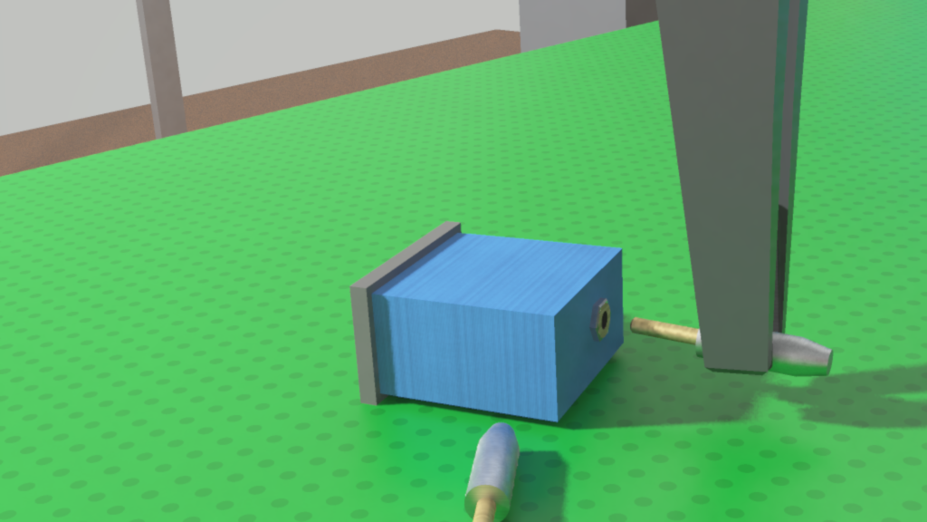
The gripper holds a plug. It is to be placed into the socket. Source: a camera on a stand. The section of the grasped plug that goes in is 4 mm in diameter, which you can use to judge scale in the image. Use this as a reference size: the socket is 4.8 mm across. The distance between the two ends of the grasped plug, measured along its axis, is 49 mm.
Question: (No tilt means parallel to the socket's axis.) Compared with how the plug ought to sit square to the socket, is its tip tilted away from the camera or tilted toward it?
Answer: Away from the camera
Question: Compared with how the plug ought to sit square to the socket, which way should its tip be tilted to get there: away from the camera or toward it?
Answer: Toward it
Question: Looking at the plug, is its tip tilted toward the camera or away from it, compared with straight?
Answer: away
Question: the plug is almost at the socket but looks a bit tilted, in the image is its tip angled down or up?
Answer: its tip is angled up.
